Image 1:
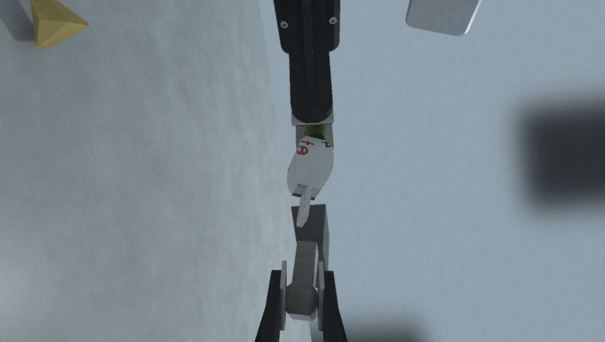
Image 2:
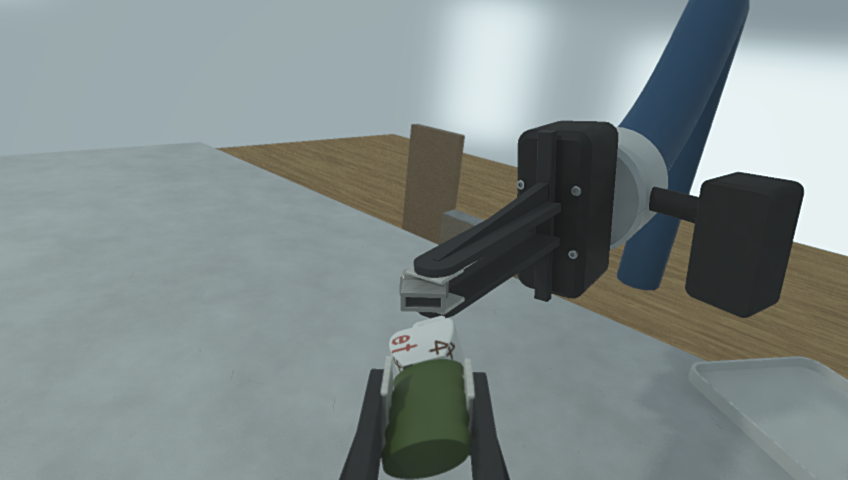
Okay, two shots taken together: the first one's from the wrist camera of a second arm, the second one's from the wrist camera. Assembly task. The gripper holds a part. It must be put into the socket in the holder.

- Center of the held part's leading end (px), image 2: (429, 321)
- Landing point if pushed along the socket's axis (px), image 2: (430, 311)
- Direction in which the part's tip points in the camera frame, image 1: [-0.14, 0.86, -0.49]
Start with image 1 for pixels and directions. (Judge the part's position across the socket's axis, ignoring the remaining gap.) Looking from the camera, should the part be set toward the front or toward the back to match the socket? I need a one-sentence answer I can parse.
It should be set toward the back.
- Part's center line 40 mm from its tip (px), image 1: (314, 138)
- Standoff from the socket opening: 8.2 mm
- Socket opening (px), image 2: (423, 302)
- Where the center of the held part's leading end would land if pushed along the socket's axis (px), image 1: (298, 245)
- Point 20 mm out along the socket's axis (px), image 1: (313, 199)
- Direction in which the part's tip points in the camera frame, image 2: [0.02, -0.23, 0.97]
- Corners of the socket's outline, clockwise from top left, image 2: (405, 297), (441, 298), (440, 308), (405, 307)
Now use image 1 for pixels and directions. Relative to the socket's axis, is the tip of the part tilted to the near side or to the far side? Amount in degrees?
0 degrees
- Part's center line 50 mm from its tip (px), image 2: (427, 406)
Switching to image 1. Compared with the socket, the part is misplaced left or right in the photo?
Left
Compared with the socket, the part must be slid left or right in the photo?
Right
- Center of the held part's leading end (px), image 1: (301, 224)
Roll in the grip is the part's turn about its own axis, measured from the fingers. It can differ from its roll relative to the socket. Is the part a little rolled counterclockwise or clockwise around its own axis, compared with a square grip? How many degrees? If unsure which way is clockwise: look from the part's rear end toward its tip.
Counterclockwise, 18 degrees
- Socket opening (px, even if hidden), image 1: (308, 248)
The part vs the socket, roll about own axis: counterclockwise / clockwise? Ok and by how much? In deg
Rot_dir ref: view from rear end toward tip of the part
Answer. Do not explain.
Counterclockwise, 18 degrees
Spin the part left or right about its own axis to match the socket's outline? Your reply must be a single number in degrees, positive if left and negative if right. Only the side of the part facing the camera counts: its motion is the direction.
18
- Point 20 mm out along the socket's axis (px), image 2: (421, 326)
